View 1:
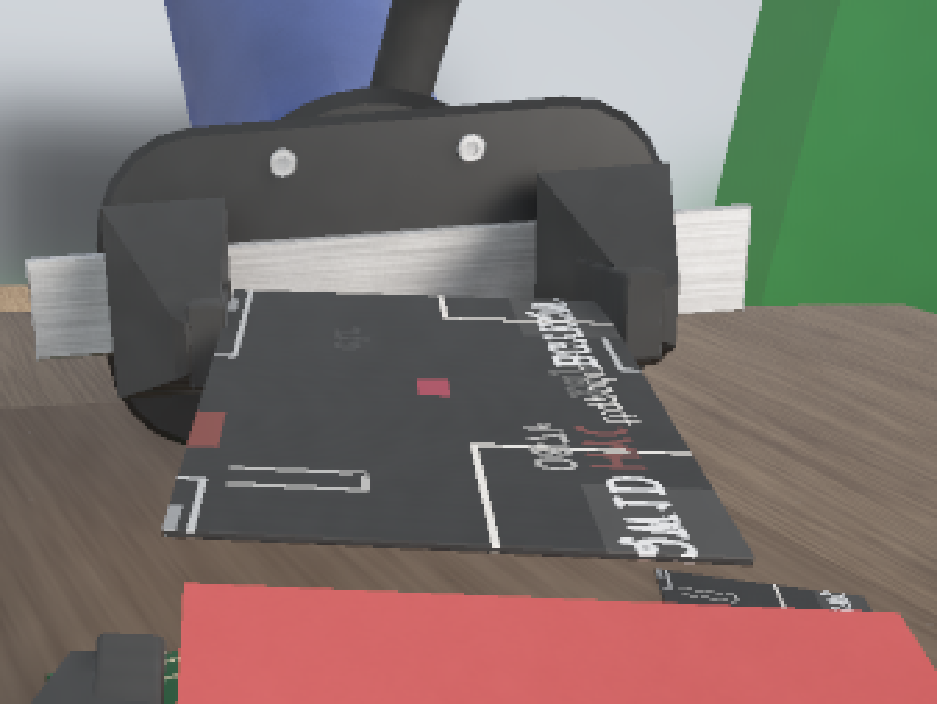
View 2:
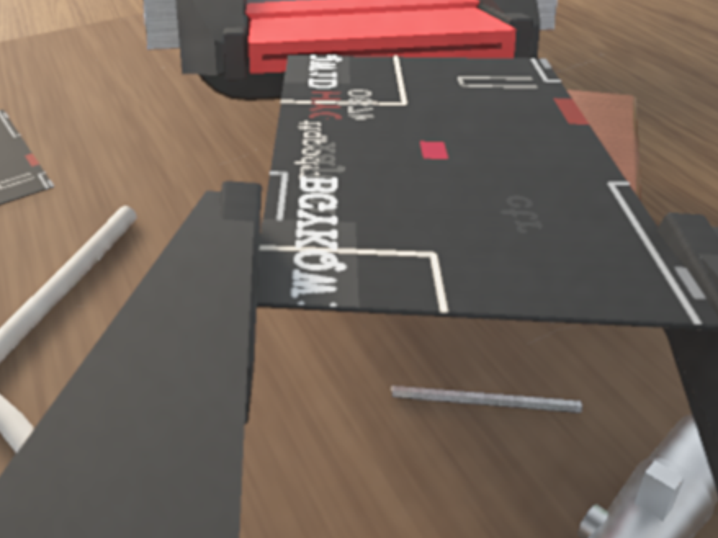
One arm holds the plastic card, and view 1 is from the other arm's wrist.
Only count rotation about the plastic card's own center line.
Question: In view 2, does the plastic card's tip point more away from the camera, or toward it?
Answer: Away

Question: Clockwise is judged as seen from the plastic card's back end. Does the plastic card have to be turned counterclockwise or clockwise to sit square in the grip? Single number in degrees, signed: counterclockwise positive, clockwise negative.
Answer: -5

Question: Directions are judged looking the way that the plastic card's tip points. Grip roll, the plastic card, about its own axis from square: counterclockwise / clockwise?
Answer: Counterclockwise

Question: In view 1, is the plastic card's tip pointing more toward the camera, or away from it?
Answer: Toward
